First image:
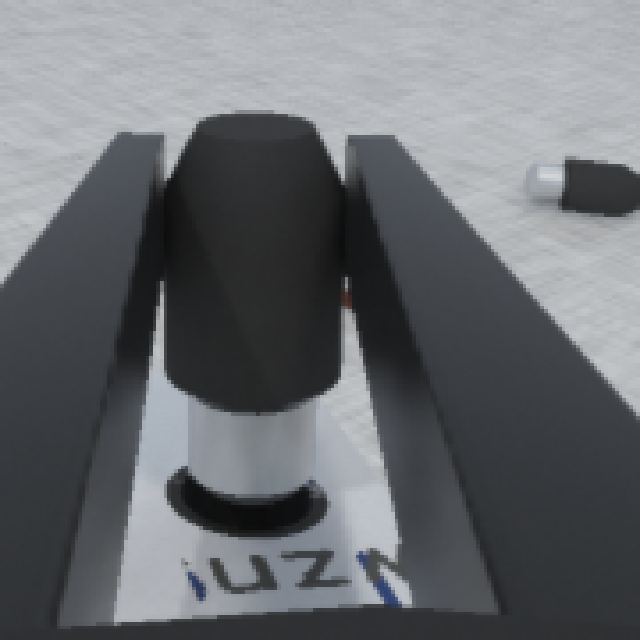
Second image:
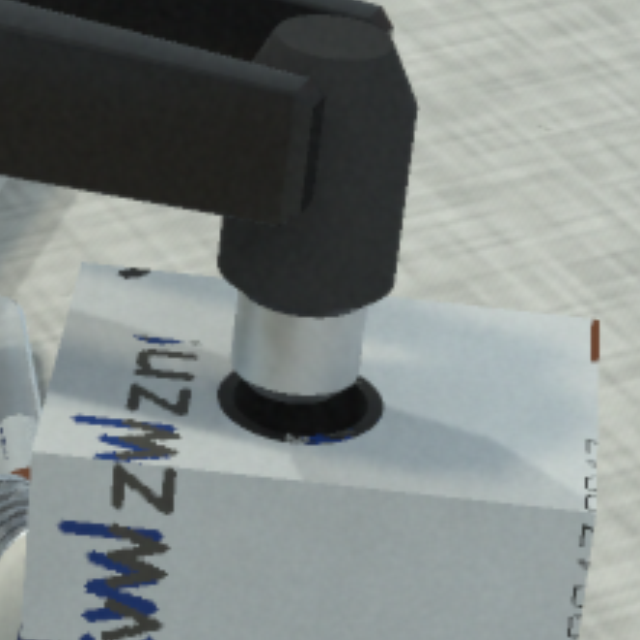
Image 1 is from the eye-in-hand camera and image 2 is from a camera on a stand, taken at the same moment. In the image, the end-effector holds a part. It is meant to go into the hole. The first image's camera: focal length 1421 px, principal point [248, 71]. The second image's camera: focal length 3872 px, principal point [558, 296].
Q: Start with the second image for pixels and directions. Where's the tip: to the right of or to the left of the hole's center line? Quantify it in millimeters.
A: 1 mm left
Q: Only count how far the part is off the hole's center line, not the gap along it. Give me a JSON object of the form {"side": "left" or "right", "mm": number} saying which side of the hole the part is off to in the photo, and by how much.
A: {"side": "left", "mm": 1}
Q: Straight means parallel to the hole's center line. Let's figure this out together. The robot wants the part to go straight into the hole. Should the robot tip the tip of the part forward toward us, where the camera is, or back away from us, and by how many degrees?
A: Back away from us, 4 degrees.
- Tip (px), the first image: [251, 482]
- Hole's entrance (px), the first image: [246, 495]
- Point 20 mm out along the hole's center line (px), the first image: [262, 334]
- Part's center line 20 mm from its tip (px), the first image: [253, 318]
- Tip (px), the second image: [292, 382]
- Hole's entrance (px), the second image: [300, 400]
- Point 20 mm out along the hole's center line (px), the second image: [315, 246]
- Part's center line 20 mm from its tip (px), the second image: [312, 222]
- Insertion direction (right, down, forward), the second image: [-0.12, 0.87, 0.48]
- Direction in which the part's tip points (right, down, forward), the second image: [-0.14, 0.90, 0.41]
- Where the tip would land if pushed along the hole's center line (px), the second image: [290, 399]
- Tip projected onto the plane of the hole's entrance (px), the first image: [250, 500]
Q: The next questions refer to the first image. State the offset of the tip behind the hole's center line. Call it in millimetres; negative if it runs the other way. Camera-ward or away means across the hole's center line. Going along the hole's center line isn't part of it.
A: -1
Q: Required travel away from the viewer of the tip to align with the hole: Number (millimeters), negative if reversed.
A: 1
